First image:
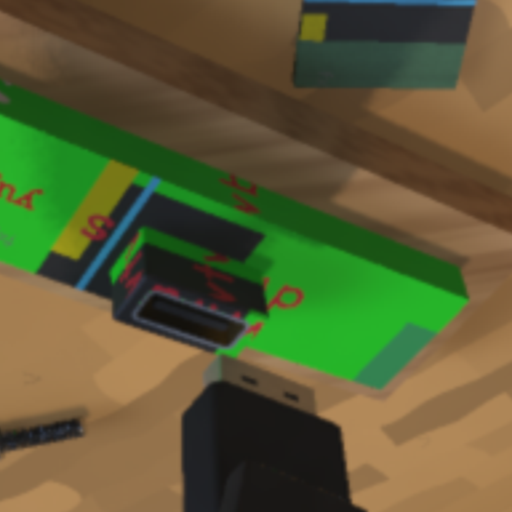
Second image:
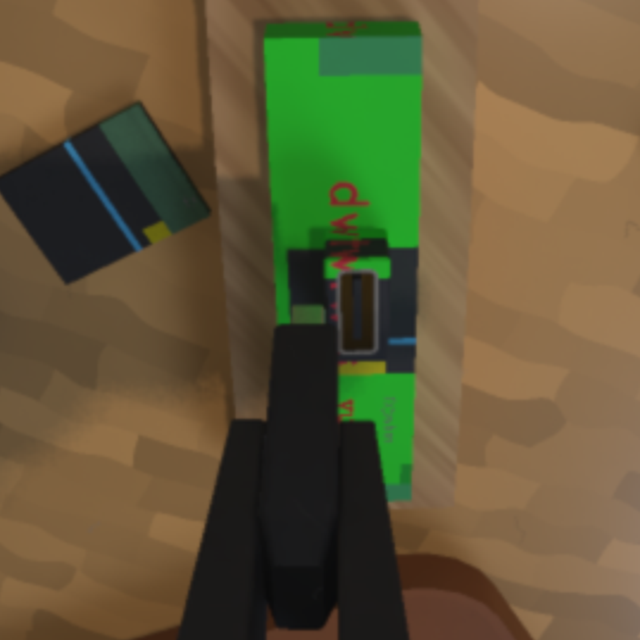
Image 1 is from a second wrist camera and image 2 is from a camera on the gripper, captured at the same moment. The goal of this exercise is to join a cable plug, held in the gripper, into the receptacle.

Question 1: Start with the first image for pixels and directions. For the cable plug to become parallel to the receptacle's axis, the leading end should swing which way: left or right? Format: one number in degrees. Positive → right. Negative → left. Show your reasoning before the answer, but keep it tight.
Leading end at (259, 380)
10 mm back along its center line: (263, 442)
If it were straight, that would be at (268, 444)
The difference has a component of 4.5 px left
At about 8.4 px/mm, that's 4.5 / 8.4 = 0.5 mm
Its tail end leans asin(0.5 / 10) = 3° that way, so its leading end points right
=> -3
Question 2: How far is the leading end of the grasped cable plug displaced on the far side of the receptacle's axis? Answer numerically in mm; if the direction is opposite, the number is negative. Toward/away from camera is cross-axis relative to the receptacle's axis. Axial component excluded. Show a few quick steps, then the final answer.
The first image: leading end at (259, 380), receptacle at (191, 320)
The second image: leading end at (308, 344), receptacle at (357, 312)
Let g be the gap along the axis, d the offset away from the first image's camera, and s the offset to the right in the first image
s ≈ 7.8 mm
In the first image it looks 8.3 mm out along the axis: 0.74 g + 0.67 d - 0.02 s = 8.3
In the second image it looks 4.2 mm out along the axis: 0.55 g - 0.46 d - 0.69 s = 4.2
Solving: g = 14.5 mm, d = -3.4 mm
=> -3.4
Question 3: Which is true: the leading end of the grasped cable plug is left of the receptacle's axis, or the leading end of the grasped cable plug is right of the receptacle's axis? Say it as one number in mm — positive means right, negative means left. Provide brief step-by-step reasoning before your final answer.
Leading end at (259, 380), receptacle at (191, 320)
Gap along the axis ≈ 14.5 mm
Pushed straight in, it lands at (247, 297)
Its miss has a component of 57.7 px right
Scale that way ≈ 7.44 px/mm
Offset = 57.7 / 7.44 = 7.8 mm
=> 7.8
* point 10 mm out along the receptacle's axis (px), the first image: (197, 377)
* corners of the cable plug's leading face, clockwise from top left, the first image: (220, 350), (315, 388), (295, 408), (201, 372)
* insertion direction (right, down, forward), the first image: [-0.14, -0.63, 0.77]
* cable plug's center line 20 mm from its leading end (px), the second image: (304, 442)
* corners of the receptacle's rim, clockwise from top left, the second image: (340, 272), (374, 272), (374, 350), (341, 351)
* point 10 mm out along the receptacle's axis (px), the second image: (359, 350)
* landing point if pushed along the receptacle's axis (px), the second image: (310, 289)
